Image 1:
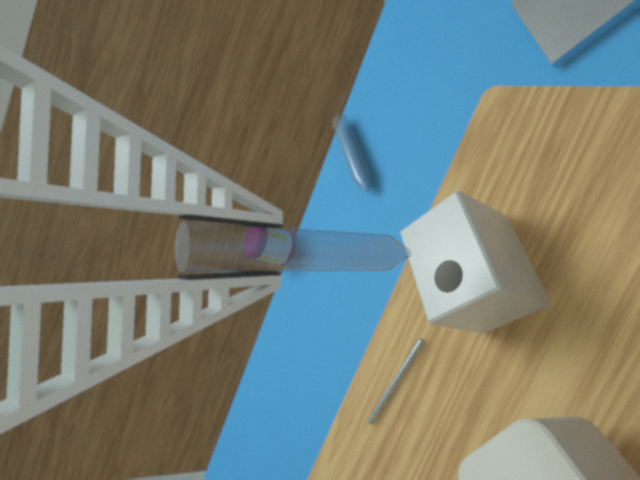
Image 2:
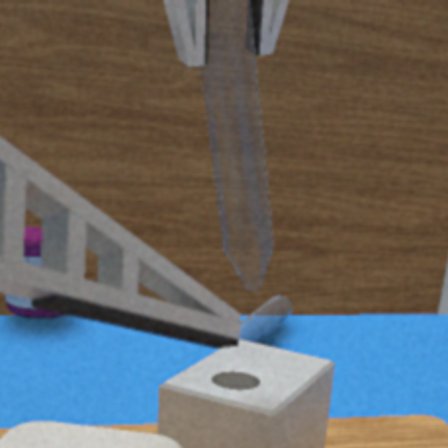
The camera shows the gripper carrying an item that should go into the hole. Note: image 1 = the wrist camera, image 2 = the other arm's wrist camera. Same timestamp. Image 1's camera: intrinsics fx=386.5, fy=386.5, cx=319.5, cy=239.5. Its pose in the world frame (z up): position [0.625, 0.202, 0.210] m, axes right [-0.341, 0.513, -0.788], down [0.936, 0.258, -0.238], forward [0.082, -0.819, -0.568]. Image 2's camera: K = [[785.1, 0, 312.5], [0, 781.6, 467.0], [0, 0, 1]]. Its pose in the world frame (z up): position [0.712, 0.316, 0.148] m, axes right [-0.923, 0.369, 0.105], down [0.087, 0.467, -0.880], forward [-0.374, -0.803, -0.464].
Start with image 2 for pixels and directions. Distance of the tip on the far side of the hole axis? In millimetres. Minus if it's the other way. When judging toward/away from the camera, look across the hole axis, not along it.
2.8
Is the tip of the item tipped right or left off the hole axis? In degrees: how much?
right, 10°
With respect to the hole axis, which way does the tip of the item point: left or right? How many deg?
right, 10°
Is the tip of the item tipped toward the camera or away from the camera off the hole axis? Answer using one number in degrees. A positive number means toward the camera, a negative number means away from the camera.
-6
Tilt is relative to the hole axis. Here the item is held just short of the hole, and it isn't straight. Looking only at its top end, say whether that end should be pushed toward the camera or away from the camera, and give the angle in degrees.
Away from the camera, 6°
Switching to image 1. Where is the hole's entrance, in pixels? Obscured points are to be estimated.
[448, 276]
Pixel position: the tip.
[408, 253]
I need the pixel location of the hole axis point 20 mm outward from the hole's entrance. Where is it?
[421, 268]
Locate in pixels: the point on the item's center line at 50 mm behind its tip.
[314, 250]
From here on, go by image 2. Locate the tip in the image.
[253, 288]
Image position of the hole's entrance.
[236, 380]
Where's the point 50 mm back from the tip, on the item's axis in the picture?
[234, 120]
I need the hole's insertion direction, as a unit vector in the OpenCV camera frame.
[-0.10, 0.88, 0.46]
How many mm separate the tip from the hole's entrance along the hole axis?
30.5 mm
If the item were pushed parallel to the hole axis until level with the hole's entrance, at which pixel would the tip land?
[247, 378]
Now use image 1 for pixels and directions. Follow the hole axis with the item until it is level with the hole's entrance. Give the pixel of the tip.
[449, 266]
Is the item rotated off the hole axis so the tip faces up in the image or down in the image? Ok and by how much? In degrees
up, 12°
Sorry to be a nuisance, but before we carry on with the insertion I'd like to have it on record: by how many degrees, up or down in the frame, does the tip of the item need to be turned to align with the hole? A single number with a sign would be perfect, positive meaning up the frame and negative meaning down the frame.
-12°
